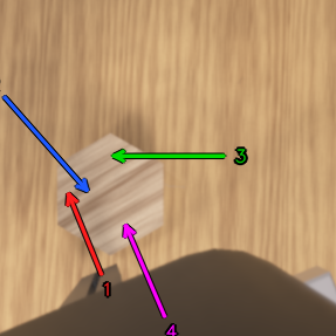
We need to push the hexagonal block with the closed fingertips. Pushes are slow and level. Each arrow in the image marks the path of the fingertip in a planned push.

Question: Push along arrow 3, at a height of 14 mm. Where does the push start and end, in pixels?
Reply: From (223, 155) to (114, 156)

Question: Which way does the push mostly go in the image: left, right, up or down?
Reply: left

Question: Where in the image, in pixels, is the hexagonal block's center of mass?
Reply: (111, 193)

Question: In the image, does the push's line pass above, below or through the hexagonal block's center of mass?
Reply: Above it

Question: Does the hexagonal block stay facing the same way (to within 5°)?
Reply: No
